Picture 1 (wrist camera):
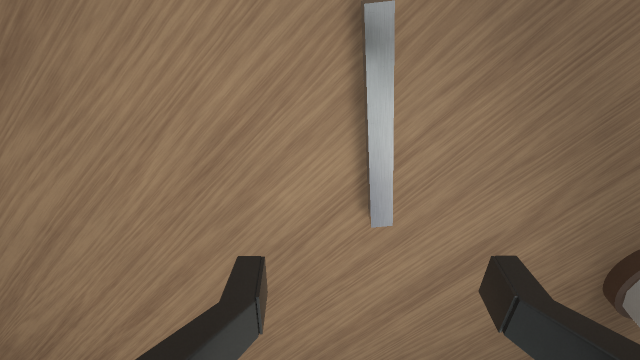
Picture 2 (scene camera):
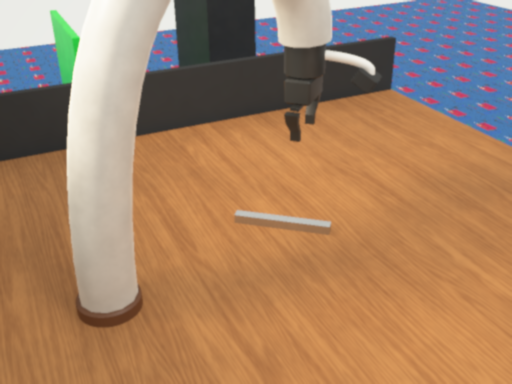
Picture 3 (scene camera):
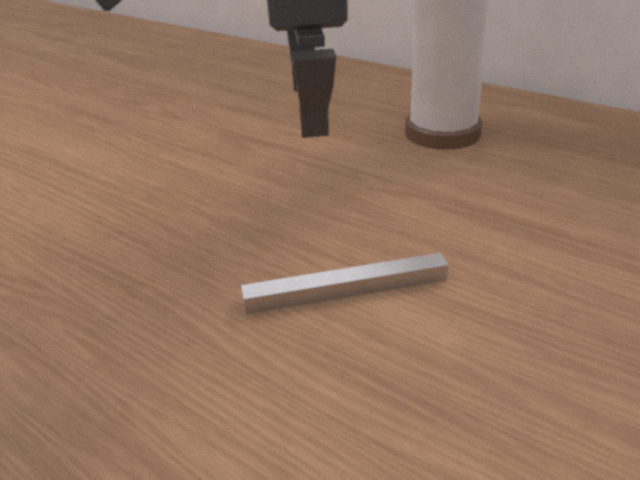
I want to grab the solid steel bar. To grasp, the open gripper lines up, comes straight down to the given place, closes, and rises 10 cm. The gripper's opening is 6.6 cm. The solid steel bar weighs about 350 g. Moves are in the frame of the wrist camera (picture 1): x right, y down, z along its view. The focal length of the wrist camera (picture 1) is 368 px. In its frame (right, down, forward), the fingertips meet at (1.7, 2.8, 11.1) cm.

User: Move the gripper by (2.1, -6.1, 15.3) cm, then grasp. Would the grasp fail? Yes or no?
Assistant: No

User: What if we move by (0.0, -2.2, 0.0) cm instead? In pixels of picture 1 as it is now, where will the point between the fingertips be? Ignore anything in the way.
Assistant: (376, 200)

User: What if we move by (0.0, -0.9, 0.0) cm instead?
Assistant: (376, 245)

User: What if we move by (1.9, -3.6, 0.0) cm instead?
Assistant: (439, 153)

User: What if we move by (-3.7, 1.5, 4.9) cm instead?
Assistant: (275, 280)

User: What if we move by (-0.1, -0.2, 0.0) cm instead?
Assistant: (371, 267)

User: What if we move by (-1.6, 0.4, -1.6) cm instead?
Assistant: (325, 307)

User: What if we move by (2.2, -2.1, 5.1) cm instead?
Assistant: (409, 196)
